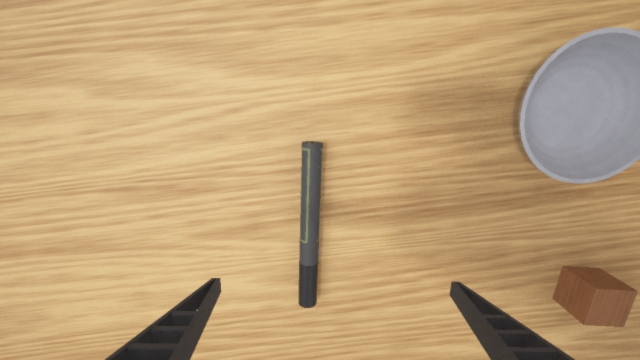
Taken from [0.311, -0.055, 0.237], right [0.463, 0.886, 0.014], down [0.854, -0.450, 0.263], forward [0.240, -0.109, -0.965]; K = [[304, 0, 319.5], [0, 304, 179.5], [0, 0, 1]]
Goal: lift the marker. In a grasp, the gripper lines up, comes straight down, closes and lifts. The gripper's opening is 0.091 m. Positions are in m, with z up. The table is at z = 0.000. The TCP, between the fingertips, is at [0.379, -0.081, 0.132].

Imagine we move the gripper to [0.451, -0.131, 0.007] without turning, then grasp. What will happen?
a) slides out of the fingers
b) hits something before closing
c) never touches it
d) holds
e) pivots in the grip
d
